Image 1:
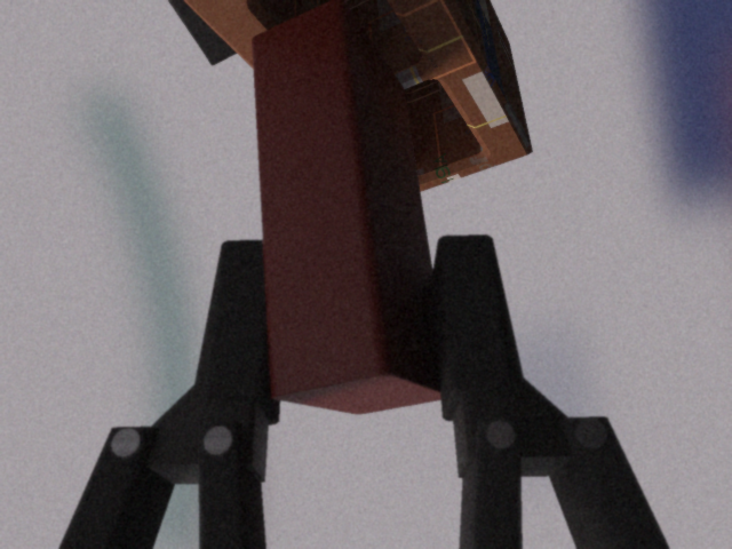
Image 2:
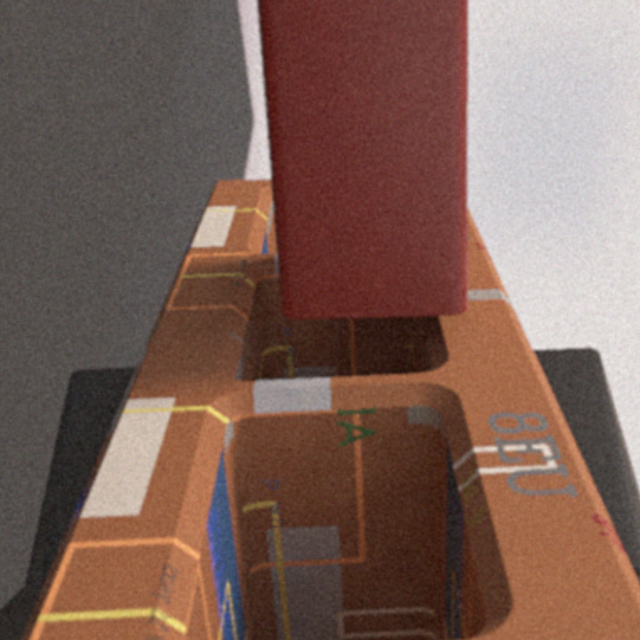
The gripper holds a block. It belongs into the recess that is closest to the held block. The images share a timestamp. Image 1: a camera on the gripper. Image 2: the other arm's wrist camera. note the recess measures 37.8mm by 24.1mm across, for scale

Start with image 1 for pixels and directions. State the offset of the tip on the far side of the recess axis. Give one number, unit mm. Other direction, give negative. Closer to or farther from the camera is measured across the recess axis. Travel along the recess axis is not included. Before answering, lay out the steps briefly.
Image 1: tip at x=333, y=66, recess at x=345, y=35
Image 2: tip at x=377, y=278, recess at x=333, y=307
Let g be the gap along the axis, d the offset away from image 1's camera, and s the offset to the right in image 1
s ≈ -3.1 mm
In image 1 it looks 6.7 mm out along the axis: 0.68 g + 0.73 d + 0.01 s = 6.7
In image 2 it looks 3.8 mm out along the axis: 0.92 g + 0.33 d + 0.19 s = 3.8
Solving: g = 2.2 mm, d = 7.2 mm
Answer: 7.2
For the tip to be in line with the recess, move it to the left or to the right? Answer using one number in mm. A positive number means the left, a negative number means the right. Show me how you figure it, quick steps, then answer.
Tip at x=333, y=66, recess at x=345, y=35
Gap along the axis ≈ 2.2 mm
Pushed straight in, it lands at x=333, y=60
Its miss has a component of 13.2 px to the left
Scale that way ≈ 4.27 px/mm
Offset = 13.2 / 4.27 = 3.1 mm
Answer: -3.1
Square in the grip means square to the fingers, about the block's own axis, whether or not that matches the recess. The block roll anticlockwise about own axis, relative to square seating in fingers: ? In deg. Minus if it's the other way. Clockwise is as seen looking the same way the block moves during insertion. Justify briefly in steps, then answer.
Across its tip, its midline runs from x=291, y=84 to x=377, y=48
Square in the fingers, that would run from x=284, y=71 to x=381, y=62
So it's rolled about 25° anticlockwise
Answer: 25
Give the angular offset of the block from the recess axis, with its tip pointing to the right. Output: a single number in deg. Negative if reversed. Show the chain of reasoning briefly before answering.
Tip at x=333, y=66
50 mm back along its center line: x=355, y=260
If it were straight, that would be at x=341, y=252
The difference has a component of 13.3 px to the right
At about 4.86 px/mm, that's 13.3 / 4.86 = 2.7 mm
Its back end leans asin(2.7 / 50) = 3° that way, so its tip points to the left
Answer: -3
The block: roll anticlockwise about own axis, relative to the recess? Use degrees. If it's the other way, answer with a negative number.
-4
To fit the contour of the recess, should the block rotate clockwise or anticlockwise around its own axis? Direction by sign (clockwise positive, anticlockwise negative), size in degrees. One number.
-4
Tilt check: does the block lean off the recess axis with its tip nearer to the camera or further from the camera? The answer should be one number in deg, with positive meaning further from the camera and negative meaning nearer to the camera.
-5
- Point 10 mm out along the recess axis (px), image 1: x=346, y=68
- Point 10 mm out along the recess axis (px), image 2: x=329, y=237
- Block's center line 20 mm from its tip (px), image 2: x=371, y=130
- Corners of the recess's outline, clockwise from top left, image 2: x=255, y=263, x=410, y=257, x=435, y=365, x=231, y=374
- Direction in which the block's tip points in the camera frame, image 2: [0.03, 0.92, 0.39]
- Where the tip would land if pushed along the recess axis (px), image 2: x=377, y=292
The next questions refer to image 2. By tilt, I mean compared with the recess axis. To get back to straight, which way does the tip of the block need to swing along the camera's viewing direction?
Away from the camera
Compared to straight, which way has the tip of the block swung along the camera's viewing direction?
Toward the camera
